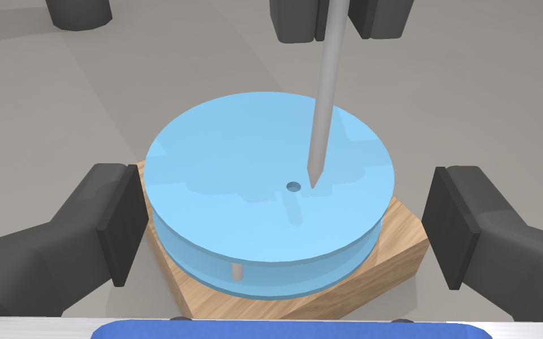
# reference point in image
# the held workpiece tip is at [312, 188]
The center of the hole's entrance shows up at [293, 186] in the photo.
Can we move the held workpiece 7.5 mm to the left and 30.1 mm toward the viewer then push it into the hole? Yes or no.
No. That move goes the wrong way. Swing the held workpiece's top 7 deg toward the viewer, pivoting on its tip. Shift the held workpiece 7.5 mm to the left and 30.1 mm away from the viewer. Then guide it straight in.
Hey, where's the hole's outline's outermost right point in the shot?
[301, 187]
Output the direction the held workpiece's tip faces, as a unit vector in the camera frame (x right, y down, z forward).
[-0.05, 0.80, 0.59]
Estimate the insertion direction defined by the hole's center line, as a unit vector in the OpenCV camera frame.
[-0.03, 0.73, 0.68]
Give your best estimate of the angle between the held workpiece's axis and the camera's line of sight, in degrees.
52 deg
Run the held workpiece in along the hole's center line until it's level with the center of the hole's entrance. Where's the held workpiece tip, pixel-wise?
[305, 240]
